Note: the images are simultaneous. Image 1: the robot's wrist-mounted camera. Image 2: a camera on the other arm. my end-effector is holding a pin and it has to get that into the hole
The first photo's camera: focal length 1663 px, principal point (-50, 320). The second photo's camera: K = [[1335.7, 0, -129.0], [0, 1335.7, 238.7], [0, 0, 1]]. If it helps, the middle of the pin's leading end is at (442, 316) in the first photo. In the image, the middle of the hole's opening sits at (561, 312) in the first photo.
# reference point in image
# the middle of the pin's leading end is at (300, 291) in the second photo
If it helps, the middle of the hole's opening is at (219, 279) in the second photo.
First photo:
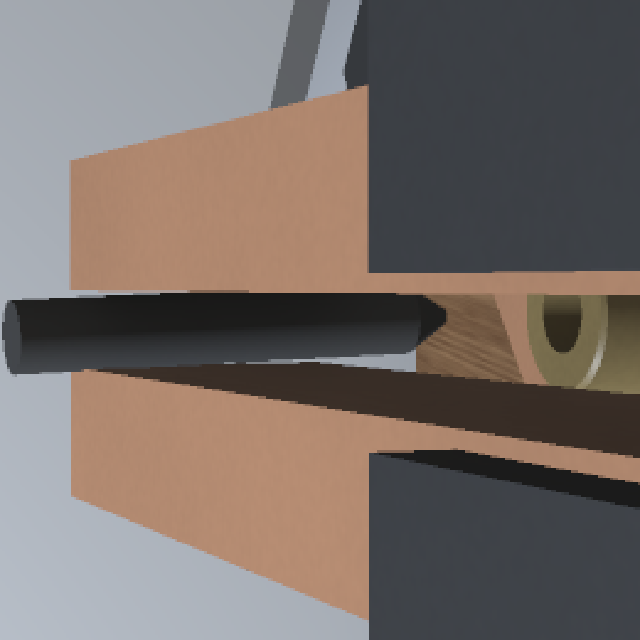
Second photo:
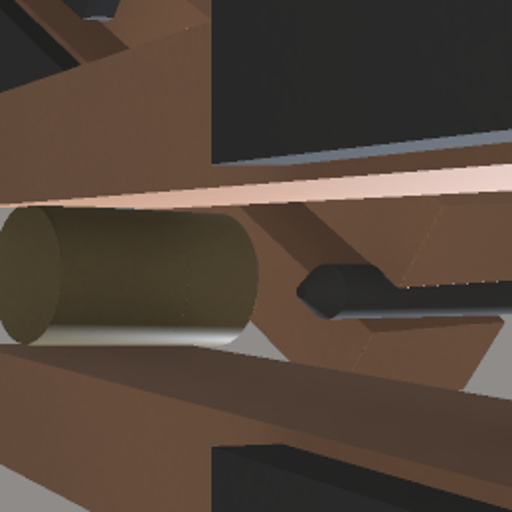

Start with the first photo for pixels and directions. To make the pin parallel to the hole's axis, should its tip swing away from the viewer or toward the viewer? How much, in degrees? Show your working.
If it were straight, the pin would be seen about 67° from end-on
It's seen about 62° from end-on
Its tail end leans 67 - 62 = 5° toward the viewer, so its tip points away from the viewer
So: Toward, 5 degrees
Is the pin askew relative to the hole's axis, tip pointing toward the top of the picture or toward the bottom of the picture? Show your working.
Tip at (442, 316)
30 mm back along its center line: (114, 332)
If it were straight, that would be at (106, 320)
The difference has a component of 11.7 px toward the bottom of the picture
At about 11.78 px/mm, that's 11.7 / 11.78 = 1.0 mm
Its tail end leans asin(1.0 / 30) = 2° that way, so its tip points toward the top of the picture
So: Up
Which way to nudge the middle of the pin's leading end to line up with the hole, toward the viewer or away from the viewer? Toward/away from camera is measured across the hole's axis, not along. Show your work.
The first photo: tip at (442, 316), hole at (561, 312)
The second photo: tip at (300, 291), hole at (219, 279)
Let g be the gap along the axis, d the offset away from the first photo's camera, and s the offset downward in the first photo
s ≈ 0.2 mm
In the first photo it looks 9.8 mm out along the axis: 0.89 g + 0.45 d = 9.8
In the second photo it looks 1.1 mm across the axis (down is positive): 0.6 d + 0.8 s = 1.1
Solving: g = 10.2 mm, d = 1.6 mm
So: Toward
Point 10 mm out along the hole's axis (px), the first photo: (452, 314)
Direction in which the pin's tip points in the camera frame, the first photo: [0.98, -0.05, 0.20]
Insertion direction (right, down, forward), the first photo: [0.99, -0.01, 0.11]
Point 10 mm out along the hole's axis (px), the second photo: (293, 281)
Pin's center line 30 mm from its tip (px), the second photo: (483, 289)
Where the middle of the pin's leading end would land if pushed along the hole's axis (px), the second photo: (225, 289)
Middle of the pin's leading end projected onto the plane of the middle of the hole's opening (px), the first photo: (553, 315)
